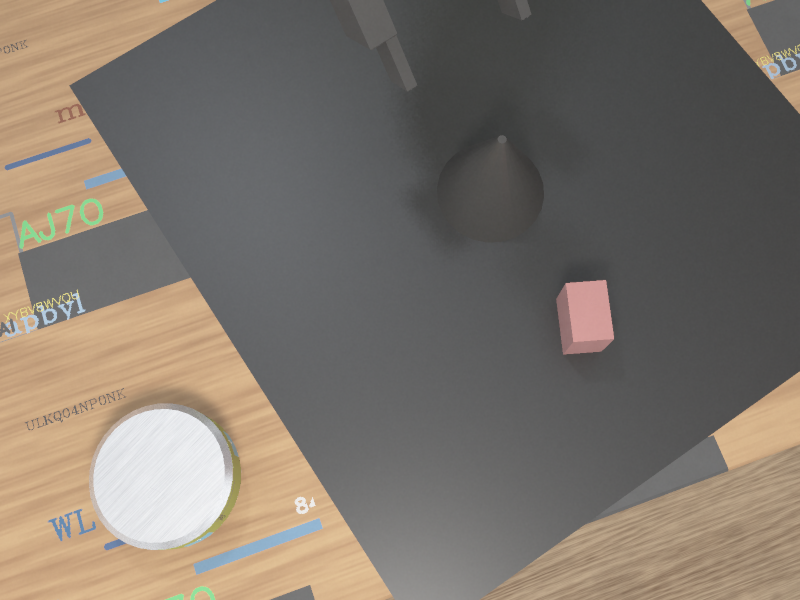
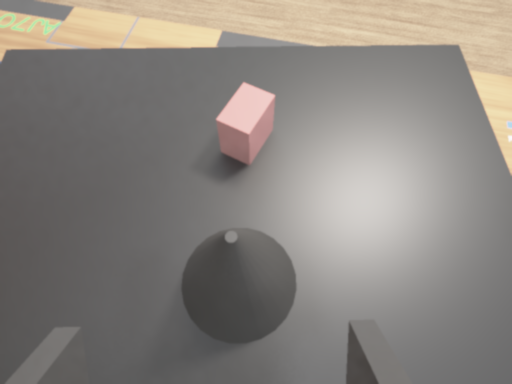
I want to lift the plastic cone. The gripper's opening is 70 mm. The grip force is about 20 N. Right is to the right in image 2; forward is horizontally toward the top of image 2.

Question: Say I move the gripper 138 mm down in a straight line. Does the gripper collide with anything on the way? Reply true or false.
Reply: true
